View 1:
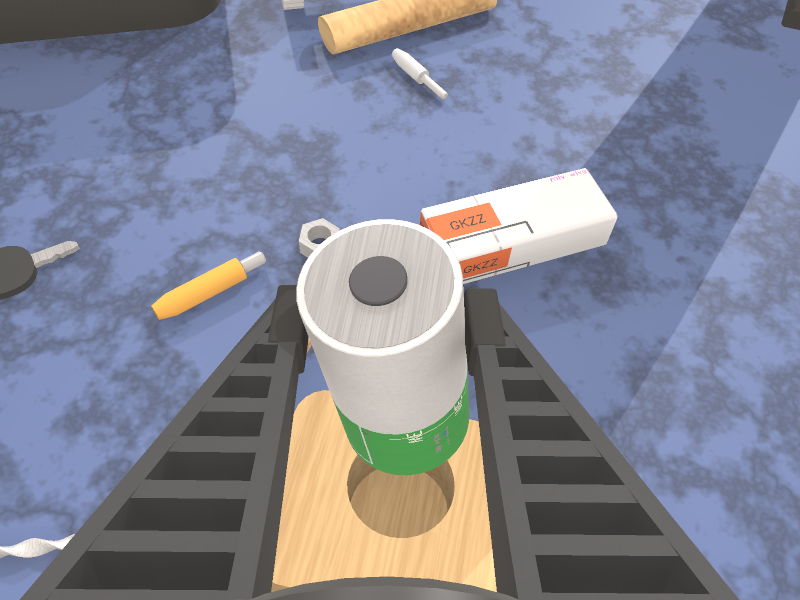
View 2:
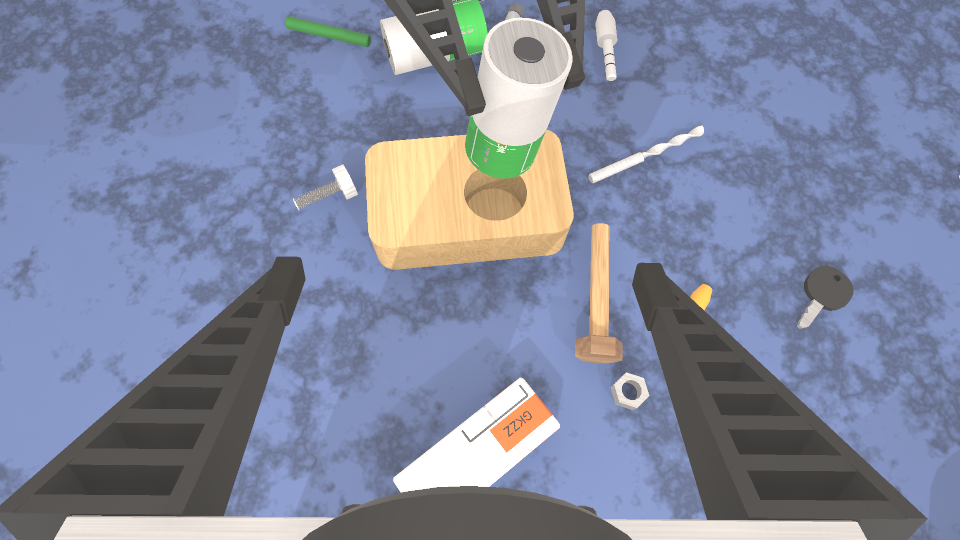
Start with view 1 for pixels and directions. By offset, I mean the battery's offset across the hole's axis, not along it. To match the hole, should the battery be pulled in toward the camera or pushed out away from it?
Pulled in
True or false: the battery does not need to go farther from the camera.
True
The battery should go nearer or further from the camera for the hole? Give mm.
Nearer, 2 mm.
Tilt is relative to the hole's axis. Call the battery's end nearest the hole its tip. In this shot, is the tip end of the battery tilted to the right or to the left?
It's tilted to the right.
